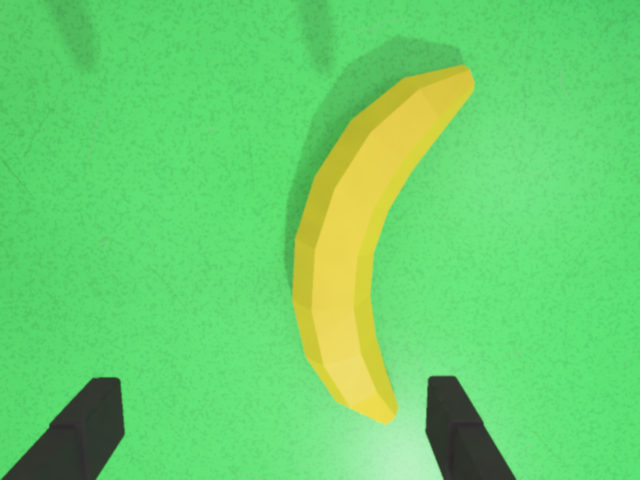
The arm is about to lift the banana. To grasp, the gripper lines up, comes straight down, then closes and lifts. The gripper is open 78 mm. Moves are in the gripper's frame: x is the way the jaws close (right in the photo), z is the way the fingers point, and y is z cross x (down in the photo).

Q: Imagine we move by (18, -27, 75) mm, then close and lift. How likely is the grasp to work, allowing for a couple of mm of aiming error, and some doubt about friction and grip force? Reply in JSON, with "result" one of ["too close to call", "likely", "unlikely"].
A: {"result": "unlikely"}

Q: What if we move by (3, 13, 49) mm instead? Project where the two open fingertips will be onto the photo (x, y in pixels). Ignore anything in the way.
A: (184, 366) and (401, 365)
